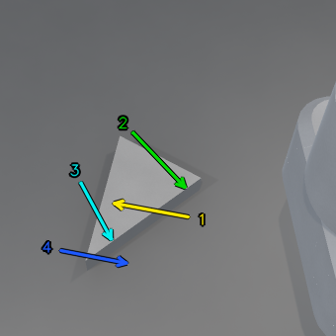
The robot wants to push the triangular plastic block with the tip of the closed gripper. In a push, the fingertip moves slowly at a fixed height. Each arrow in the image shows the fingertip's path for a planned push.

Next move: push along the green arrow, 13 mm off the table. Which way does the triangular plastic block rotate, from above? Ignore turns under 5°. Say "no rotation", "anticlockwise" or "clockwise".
clockwise
